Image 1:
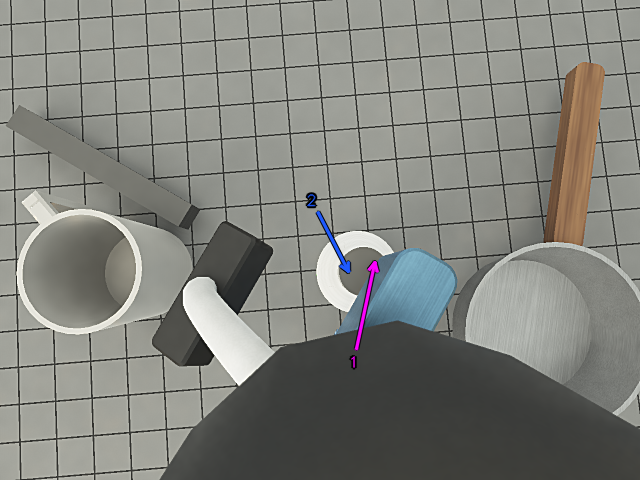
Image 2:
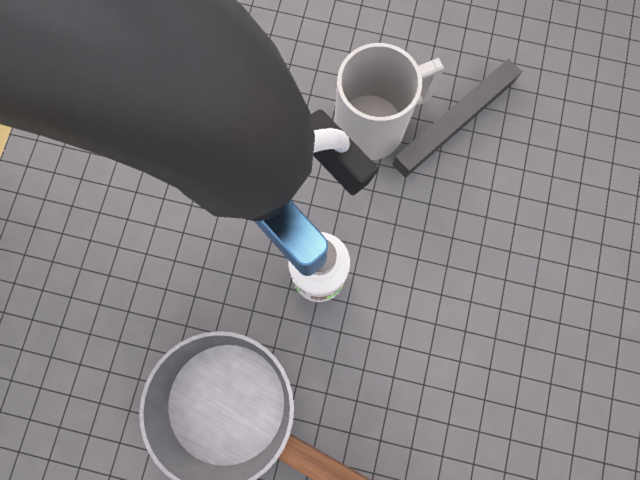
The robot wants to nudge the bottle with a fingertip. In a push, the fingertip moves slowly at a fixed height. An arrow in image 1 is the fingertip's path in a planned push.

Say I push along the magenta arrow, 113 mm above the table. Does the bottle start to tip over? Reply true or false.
true
